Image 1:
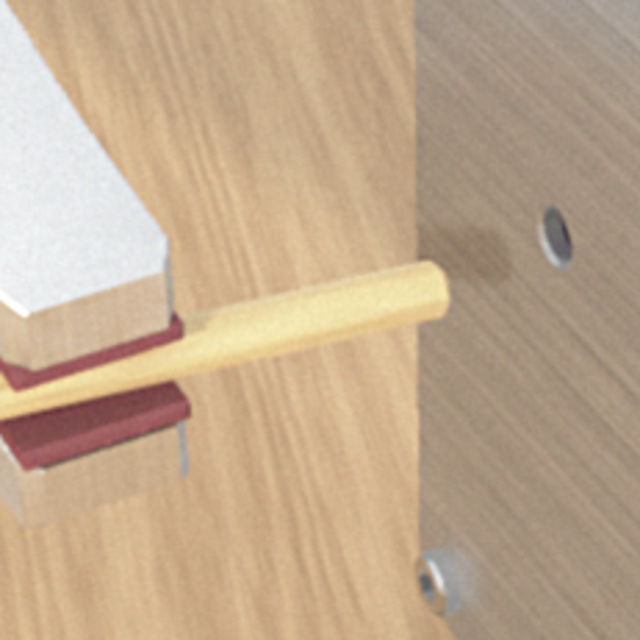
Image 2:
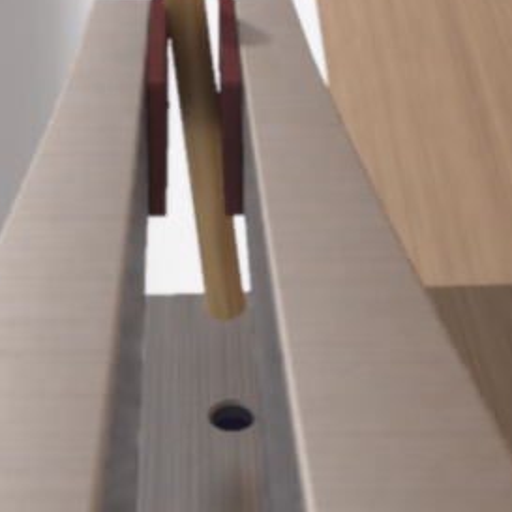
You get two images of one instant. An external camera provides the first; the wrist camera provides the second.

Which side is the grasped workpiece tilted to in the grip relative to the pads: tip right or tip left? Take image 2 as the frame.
right
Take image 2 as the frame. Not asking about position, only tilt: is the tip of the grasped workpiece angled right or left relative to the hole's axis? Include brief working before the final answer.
Tip at [226, 313]
30 mm back along its center line: [193, 65]
If it were straight, that would be at [216, 64]
The difference has a component of 22.5 px left
At about 9.27 px/mm, that's 22.5 / 9.27 = 2.4 mm
Its tail end leans asin(2.4 / 30) = 5° that way, so its tip points right
Final answer: right
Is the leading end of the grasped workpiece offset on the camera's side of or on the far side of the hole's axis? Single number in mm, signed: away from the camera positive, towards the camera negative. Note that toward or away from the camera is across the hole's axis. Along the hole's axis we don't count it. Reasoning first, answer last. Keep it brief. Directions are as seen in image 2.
Image 2: tip at [226, 313], hole at [232, 415]
Image 1: tip at [441, 287], hole at [554, 235]
Let g be the gap along the axis, d the offset away from image 2's camera, and s the offset to the right in image 2
s ≈ -0.1 mm
In image 2 it looks 10.5 mm out along the axis: 0.8 g + 0.59 d = 10.5
In image 1 it looks 9.5 mm out along the axis: 0.91 g - 0.33 d + 0.25 s = 9.5
Solving: g = 11.3 mm, d = 2.4 mm
Final answer: +2.4
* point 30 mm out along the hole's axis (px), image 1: [209, 338]
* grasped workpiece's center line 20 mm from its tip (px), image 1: [207, 340]
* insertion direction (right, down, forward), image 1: [0.92, -0.25, 0.31]
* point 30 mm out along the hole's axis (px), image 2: [222, 171]
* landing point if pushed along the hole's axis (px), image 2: [230, 401]
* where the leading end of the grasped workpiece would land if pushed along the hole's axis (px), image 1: [569, 249]
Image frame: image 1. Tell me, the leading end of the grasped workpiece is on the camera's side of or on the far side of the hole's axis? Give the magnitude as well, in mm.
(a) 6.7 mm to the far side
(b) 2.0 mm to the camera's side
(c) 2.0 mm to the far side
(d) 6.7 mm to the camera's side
b
